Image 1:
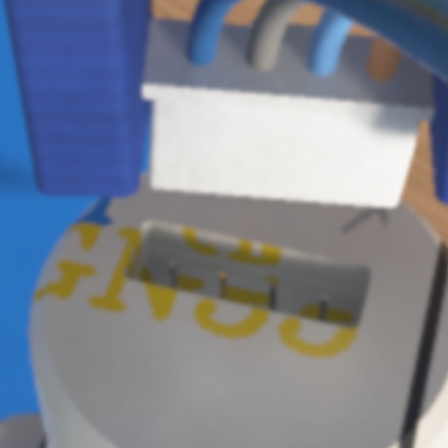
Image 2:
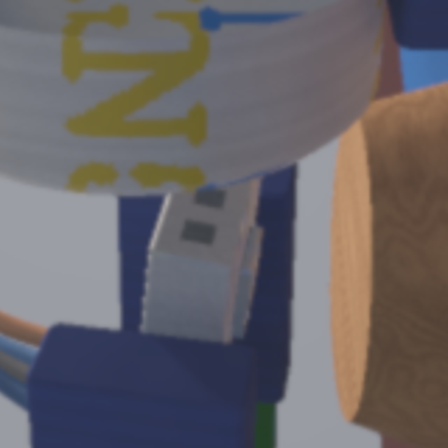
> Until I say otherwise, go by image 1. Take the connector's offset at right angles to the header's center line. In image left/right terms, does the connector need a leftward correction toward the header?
Yes
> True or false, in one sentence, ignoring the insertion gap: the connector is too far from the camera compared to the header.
True, it is too far from the camera.
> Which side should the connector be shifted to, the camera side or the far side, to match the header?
The camera side, 4.8 mm.
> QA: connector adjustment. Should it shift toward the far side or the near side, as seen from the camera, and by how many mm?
Near side, 4.8 mm
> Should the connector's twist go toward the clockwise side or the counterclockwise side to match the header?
clockwise
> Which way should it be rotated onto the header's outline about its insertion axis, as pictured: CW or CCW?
CW
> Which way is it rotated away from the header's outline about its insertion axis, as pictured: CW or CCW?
CCW
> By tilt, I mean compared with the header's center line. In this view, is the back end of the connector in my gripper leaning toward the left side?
No
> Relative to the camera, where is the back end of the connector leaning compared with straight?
Toward the camera
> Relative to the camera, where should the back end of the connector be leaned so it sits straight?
Away from the camera
